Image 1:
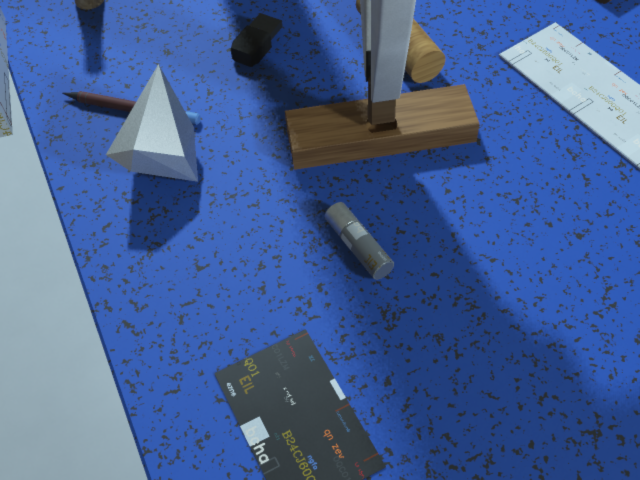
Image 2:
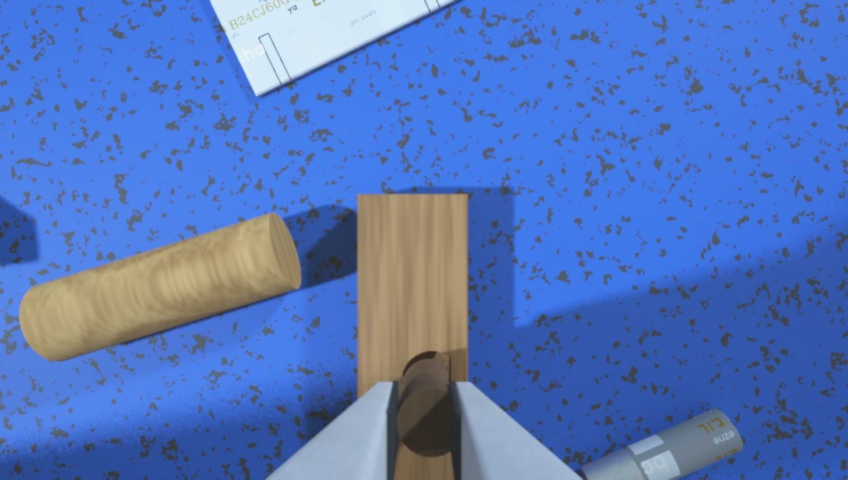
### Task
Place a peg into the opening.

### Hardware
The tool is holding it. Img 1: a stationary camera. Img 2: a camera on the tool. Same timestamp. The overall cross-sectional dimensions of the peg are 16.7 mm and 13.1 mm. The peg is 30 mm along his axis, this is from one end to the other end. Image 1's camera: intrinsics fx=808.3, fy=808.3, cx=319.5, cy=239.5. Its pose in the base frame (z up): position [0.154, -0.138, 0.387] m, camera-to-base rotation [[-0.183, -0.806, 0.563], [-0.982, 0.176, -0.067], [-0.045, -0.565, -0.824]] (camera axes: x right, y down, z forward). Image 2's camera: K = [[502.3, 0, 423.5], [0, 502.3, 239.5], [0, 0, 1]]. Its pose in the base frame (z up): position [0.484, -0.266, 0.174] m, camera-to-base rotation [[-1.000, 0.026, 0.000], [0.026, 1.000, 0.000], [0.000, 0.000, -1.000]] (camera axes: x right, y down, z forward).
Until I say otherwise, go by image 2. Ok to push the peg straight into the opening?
Yes. It's lined up and straight, so push it straight in.
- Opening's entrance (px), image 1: (381, 124)
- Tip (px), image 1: (381, 117)
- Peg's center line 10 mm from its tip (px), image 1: (381, 106)
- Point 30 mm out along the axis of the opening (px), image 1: (382, 88)
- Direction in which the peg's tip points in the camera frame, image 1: [0.04, 0.56, 0.82]
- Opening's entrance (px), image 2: (432, 381)
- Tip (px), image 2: (429, 386)
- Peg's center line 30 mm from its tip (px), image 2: (431, 422)
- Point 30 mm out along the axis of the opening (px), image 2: (433, 415)
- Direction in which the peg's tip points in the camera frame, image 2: [0.00, 0.00, 1.00]
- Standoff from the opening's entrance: 4.9 mm
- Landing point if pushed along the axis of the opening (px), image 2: (429, 381)
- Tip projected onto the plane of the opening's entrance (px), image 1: (381, 123)
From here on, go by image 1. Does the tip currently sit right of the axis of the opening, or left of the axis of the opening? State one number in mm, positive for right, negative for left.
-0.3
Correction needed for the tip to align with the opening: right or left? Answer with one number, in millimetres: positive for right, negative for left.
0.3
